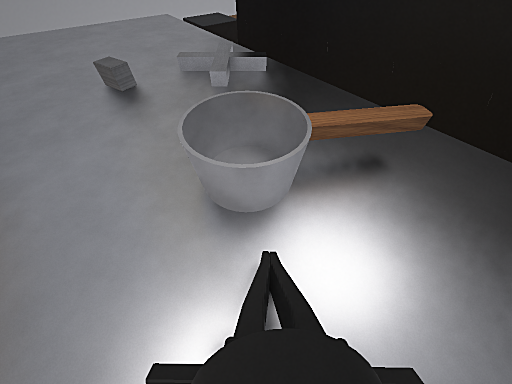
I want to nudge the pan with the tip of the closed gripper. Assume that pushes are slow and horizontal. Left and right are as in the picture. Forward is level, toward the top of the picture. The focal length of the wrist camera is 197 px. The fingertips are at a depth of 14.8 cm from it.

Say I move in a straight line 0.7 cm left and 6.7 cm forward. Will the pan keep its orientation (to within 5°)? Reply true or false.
true
